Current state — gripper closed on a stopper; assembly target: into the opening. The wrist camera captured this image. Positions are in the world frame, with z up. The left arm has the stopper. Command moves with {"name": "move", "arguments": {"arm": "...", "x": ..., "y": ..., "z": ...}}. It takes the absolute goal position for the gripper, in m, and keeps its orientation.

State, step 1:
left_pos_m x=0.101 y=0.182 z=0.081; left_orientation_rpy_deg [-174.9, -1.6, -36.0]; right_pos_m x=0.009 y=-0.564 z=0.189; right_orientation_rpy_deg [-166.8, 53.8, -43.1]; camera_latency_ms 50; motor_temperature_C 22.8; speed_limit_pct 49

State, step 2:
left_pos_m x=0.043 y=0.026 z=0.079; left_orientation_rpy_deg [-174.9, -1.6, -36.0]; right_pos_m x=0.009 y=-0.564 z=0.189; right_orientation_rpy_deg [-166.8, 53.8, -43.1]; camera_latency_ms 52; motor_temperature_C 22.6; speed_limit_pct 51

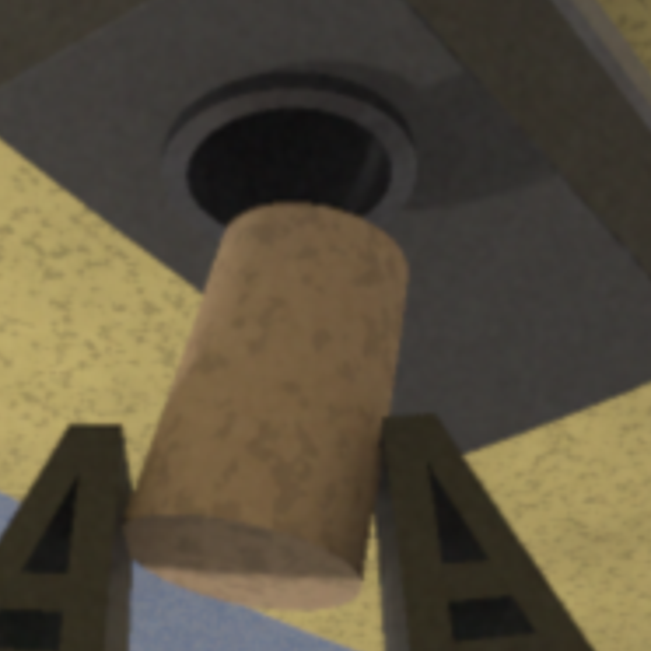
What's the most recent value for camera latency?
52 ms

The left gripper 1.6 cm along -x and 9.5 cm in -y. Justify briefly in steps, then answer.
Now at x=0.043 y=0.026 z=0.079
Move by x=-0.016 y=-0.095 z=0.000
x: 0.043 - 0.016 = 0.027
y: 0.026 - 0.095 = -0.069
z: 0.079 + 0.000 = 0.079
Final answer: {"name": "move", "arguments": {"arm": "left", "x": 0.027, "y": -0.069, "z": 0.079}}
